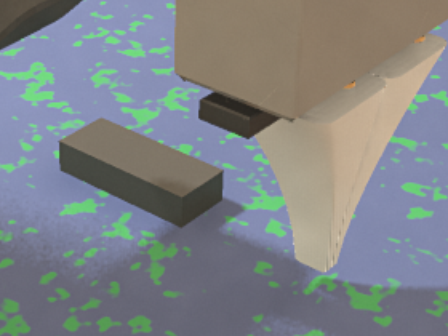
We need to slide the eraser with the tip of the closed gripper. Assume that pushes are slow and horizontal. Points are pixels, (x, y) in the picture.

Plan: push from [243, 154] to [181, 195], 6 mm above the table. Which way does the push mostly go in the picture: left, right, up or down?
left

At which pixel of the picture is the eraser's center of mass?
[139, 170]

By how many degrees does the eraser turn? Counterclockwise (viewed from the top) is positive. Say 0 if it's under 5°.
-29
